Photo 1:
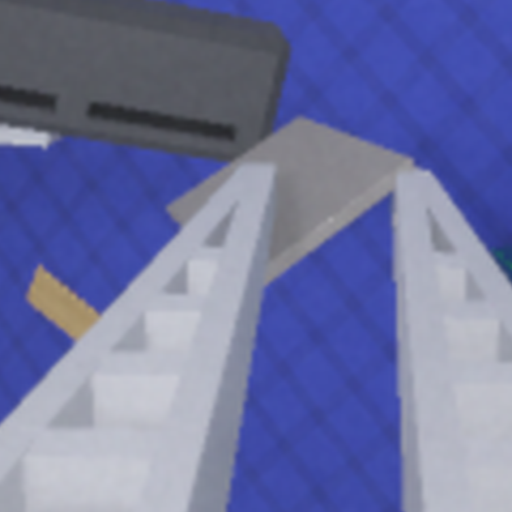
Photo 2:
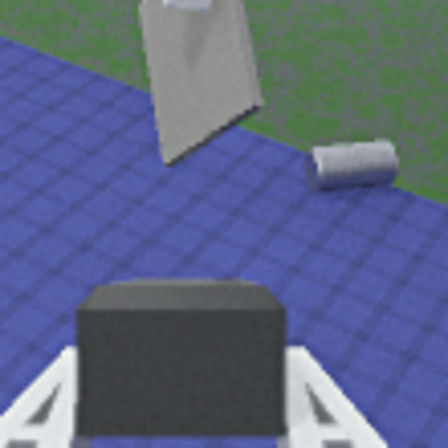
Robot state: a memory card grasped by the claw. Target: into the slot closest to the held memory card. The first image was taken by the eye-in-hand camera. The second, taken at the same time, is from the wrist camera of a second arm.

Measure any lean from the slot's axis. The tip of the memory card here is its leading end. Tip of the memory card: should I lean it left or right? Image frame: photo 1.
Right.

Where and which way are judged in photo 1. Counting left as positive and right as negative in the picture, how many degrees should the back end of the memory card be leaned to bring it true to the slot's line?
19°

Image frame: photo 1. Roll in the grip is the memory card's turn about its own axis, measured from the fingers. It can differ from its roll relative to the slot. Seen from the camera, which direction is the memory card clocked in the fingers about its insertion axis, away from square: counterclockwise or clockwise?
counterclockwise

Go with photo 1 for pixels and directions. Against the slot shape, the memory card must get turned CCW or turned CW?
CW

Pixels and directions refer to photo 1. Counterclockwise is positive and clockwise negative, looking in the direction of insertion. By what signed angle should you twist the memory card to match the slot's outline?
-39°

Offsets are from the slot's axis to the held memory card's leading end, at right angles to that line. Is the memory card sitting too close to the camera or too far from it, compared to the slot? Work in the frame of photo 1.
Too far

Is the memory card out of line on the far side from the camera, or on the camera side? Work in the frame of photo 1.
On the far side from the camera, 2 mm.

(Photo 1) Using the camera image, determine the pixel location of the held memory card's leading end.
(237, 165)

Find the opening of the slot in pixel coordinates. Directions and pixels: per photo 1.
(163, 122)

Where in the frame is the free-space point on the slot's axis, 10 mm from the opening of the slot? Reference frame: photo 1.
(165, 141)

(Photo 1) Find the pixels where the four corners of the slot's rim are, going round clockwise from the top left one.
(90, 102), (237, 128), (233, 141), (87, 116)

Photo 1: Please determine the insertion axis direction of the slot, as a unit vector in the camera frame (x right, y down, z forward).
[-0.22, -0.18, 0.96]

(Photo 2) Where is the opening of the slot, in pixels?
(225, 280)

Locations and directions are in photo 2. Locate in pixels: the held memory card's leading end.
(211, 138)

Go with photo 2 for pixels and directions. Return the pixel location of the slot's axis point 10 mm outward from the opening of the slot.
(225, 215)

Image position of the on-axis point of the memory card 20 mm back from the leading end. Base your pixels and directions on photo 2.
(192, 31)

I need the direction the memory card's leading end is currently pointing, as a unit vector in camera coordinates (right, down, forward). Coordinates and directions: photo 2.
[0.16, 0.93, -0.34]

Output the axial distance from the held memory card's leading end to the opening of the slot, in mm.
23 mm

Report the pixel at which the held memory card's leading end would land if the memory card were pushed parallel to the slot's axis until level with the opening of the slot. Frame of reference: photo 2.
(211, 280)

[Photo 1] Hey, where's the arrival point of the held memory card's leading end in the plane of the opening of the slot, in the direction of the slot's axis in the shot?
(225, 121)
